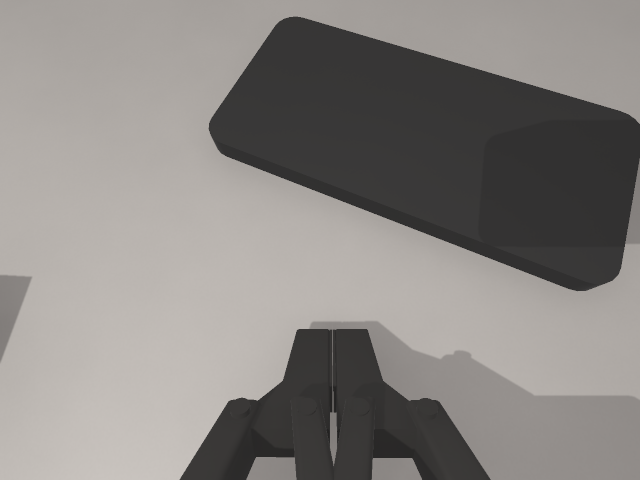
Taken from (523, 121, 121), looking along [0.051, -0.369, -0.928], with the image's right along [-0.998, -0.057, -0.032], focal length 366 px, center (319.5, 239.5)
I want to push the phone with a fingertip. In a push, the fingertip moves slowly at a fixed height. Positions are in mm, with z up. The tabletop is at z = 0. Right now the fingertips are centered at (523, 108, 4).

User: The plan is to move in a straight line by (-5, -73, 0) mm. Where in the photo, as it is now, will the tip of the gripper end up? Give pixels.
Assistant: (354, 144)

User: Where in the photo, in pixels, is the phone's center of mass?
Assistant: (417, 134)

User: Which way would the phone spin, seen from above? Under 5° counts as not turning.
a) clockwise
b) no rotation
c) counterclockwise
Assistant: a

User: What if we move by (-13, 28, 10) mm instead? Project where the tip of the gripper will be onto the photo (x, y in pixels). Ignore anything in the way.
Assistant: (378, 453)

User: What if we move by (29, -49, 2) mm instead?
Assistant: (257, 194)

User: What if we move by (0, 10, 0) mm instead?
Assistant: (330, 376)

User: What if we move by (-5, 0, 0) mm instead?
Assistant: (349, 342)
